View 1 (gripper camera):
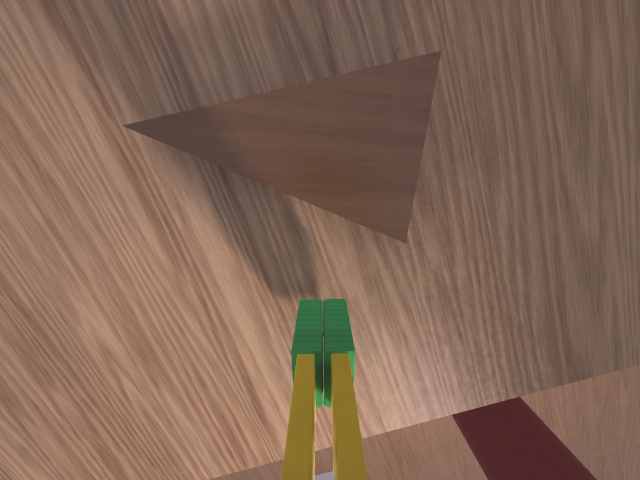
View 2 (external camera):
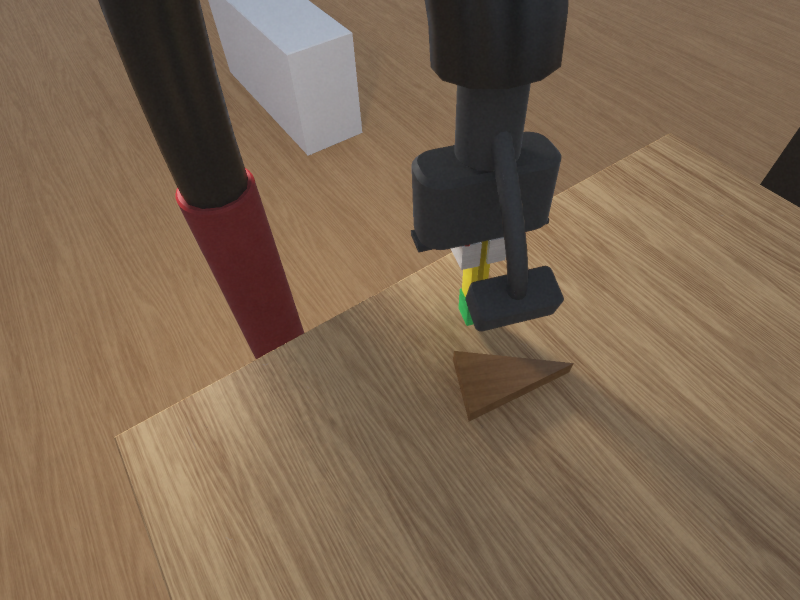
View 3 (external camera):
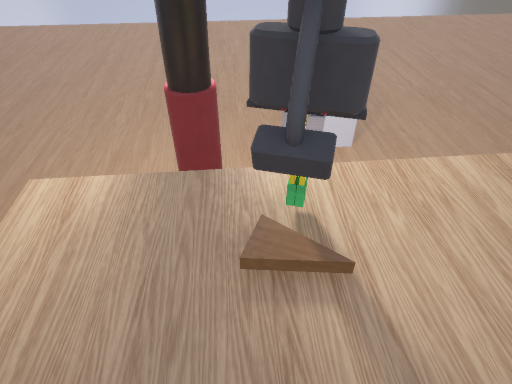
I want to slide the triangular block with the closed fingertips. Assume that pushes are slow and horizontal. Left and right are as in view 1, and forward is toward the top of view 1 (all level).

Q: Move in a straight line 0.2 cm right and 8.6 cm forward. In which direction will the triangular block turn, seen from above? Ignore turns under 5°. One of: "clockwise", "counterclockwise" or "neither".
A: counterclockwise

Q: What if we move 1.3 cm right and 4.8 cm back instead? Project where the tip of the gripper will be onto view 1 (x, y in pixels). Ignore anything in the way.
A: (349, 414)

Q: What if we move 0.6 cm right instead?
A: (337, 323)
